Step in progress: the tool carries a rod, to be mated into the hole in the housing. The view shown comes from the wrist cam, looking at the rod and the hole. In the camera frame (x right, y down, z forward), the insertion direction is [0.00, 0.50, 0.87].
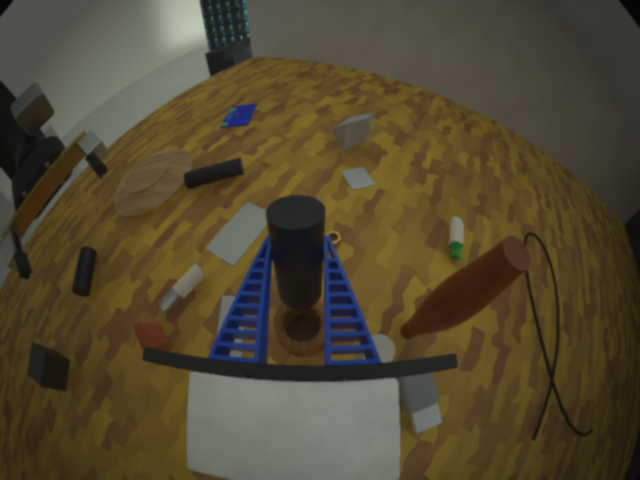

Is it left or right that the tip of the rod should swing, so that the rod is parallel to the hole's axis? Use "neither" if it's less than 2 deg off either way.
right

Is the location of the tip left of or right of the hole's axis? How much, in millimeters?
2.8 mm right

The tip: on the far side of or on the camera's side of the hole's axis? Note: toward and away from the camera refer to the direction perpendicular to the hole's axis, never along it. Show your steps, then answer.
Tip at (300, 291), hole at (301, 322)
Gap along the axis ≈ 30.4 mm
Pushed straight in, it lands at (302, 306)
Its miss has a component of 14.9 px away from the camera
Scale that way ≈ 1.45 px/mm
Offset = 14.9 / 1.45 = 10.3 mm
Answer: far side

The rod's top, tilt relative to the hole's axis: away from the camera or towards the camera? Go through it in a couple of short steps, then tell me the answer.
If it were straight, the rod would be seen about 21° from end-on
It's seen about 36° from end-on
Its top leans 36 - 21 = 15° away from the camera, so its tip points towards the camera
Answer: away

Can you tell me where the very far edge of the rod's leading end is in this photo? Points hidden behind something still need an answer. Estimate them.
(296, 275)

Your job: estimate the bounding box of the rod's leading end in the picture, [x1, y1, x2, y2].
[278, 274, 321, 309]

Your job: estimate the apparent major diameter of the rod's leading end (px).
43

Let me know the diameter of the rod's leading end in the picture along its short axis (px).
35

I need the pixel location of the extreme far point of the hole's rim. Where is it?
(298, 304)

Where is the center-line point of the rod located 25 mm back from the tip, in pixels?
(298, 260)

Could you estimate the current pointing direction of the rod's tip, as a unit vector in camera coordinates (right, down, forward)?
[-0.01, 0.72, 0.70]

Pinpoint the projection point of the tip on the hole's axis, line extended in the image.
(298, 309)

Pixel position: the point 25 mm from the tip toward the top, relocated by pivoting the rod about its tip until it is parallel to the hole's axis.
(296, 272)
